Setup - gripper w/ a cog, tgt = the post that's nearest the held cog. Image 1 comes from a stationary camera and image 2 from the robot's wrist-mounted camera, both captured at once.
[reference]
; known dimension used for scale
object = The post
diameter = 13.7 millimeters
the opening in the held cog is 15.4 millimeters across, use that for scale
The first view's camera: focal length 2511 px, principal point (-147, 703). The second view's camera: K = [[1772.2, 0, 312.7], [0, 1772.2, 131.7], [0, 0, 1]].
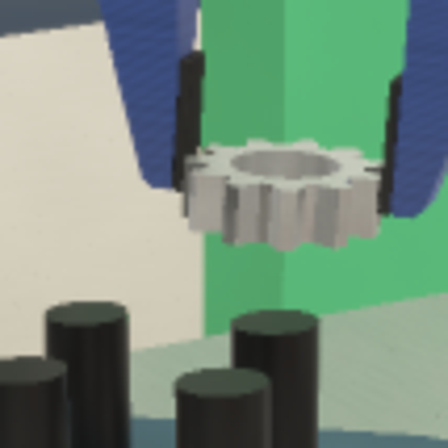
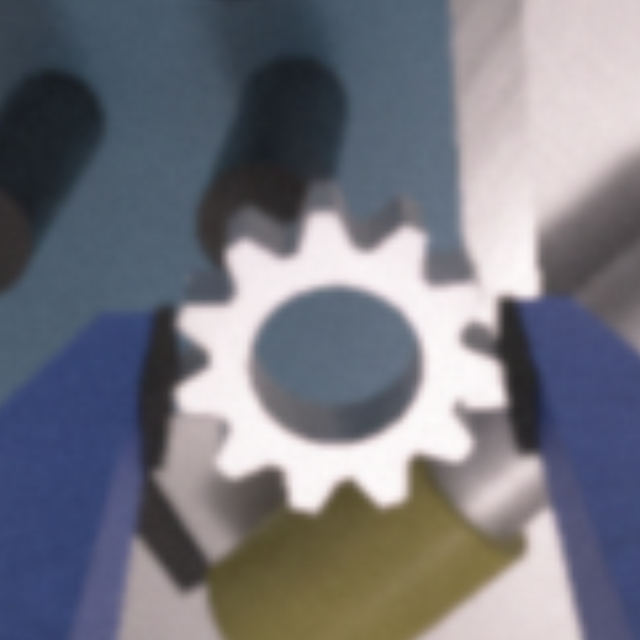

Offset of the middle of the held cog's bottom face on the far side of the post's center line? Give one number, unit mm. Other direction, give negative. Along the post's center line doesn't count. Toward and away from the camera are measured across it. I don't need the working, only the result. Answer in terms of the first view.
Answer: -3.4

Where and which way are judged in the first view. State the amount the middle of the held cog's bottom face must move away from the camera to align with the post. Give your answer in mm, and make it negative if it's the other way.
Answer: +3.4

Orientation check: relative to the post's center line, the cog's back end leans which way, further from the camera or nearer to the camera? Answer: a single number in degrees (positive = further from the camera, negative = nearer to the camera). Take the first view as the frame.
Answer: -2

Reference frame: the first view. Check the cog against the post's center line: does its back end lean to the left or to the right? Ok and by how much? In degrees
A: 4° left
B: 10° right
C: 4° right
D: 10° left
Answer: C

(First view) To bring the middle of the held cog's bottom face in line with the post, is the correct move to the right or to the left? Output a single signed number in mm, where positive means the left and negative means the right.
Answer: +8.4

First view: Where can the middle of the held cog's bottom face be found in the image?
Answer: (281, 222)

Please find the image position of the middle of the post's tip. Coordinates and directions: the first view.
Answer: (221, 381)

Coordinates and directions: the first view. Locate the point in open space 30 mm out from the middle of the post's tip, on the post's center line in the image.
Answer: (220, 177)

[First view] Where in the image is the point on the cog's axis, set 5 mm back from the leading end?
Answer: (283, 186)

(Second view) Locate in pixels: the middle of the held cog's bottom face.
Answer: (334, 327)

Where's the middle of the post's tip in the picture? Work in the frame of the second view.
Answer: (261, 225)

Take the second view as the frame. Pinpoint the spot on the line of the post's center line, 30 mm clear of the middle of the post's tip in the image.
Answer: (226, 347)

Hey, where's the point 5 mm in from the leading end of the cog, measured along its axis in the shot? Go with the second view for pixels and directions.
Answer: (335, 350)

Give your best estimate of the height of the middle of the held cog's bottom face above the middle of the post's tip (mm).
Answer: 24.2

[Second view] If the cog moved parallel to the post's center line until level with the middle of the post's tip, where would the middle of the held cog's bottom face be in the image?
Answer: (349, 231)

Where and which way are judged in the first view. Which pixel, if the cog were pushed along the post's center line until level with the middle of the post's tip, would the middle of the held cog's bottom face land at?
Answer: (280, 387)
